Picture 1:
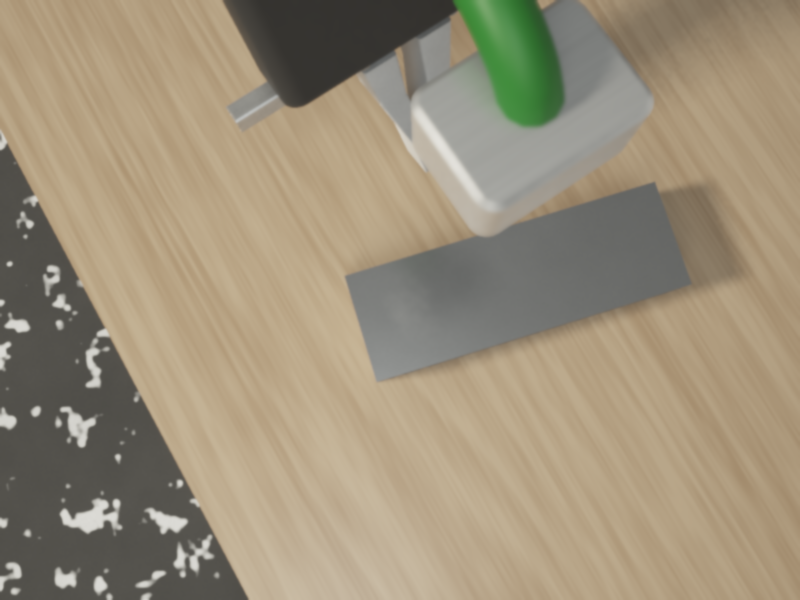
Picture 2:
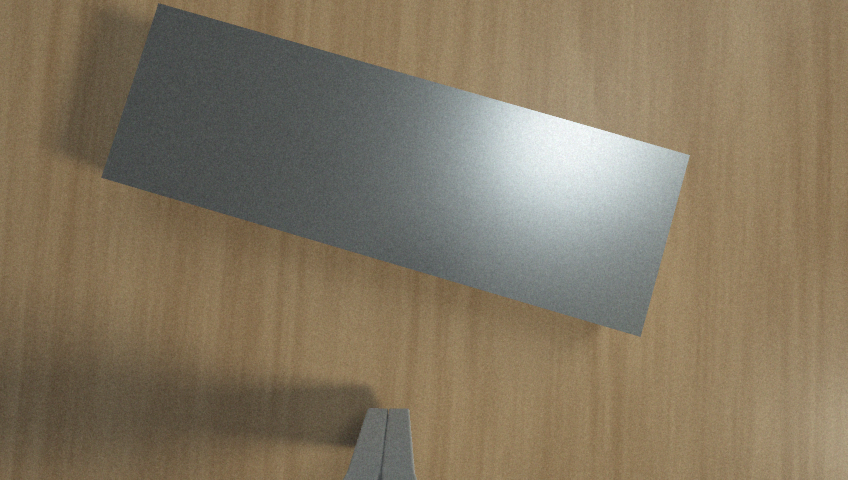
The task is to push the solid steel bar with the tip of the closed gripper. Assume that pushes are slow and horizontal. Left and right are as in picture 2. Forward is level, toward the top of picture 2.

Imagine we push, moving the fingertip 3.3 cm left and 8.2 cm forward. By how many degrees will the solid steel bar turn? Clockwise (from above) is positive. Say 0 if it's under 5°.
25

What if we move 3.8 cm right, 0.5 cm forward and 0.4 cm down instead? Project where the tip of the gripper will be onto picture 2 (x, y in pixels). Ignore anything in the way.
[532, 408]
